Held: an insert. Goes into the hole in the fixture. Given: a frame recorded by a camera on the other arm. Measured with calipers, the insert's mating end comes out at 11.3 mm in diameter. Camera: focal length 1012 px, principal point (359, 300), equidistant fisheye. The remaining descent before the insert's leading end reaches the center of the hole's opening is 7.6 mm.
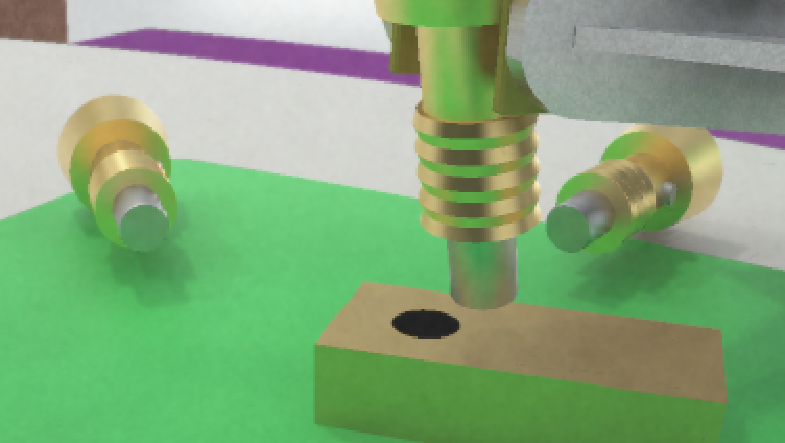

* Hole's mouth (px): (426, 323)
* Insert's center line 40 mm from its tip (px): (471, 57)
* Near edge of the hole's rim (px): (424, 338)
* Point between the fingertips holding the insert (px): (445, 14)
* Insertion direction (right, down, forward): [-0.02, 0.92, 0.40]
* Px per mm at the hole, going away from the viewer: 2.4
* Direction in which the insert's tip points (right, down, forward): [0.10, 0.87, 0.48]
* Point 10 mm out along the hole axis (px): (428, 269)
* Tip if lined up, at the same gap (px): (428, 282)
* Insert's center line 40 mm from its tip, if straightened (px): (499, 51)
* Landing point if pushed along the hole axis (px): (481, 335)
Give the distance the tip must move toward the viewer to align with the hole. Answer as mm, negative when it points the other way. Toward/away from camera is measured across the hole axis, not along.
-3.3
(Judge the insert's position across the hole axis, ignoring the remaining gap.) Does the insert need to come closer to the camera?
No.
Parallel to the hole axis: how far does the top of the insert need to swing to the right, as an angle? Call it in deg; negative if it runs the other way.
6
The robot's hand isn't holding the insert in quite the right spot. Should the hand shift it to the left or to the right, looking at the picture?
It should shift it to the left.
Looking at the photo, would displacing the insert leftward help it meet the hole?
Yes
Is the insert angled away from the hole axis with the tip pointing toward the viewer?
No
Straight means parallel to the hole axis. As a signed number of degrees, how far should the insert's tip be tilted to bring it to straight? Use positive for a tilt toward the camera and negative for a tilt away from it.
+6°
